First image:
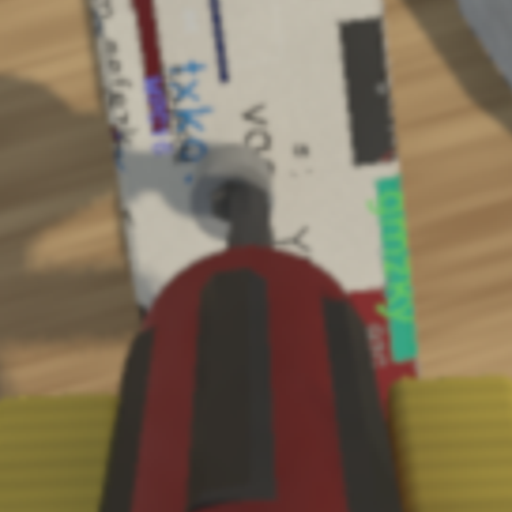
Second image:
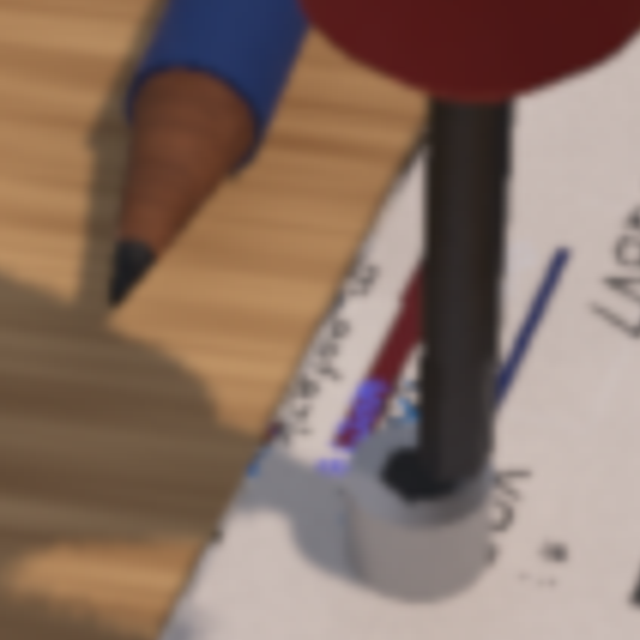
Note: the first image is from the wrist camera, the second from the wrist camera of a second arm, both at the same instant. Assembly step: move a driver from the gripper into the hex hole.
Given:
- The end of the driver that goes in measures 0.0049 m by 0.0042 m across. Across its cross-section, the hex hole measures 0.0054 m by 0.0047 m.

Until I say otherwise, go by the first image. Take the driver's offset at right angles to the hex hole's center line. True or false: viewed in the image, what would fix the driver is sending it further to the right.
False

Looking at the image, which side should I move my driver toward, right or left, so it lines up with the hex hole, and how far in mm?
Left, 1.9 mm

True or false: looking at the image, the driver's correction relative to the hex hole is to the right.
False

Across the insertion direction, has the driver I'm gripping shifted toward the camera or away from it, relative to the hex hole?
It has shifted toward the camera.
